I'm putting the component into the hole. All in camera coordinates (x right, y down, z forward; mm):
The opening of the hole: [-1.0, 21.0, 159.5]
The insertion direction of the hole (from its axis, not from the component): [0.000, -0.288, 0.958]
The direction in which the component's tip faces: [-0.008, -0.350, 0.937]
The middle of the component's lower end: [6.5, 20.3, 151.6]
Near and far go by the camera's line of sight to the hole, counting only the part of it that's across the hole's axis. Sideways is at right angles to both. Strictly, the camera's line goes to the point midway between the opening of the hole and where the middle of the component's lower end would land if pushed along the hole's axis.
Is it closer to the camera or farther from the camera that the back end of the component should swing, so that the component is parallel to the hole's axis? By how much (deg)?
Closer, 4°

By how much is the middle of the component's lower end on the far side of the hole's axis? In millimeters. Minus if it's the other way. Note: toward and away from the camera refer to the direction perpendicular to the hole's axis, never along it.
-2.7

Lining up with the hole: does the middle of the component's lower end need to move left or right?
Left
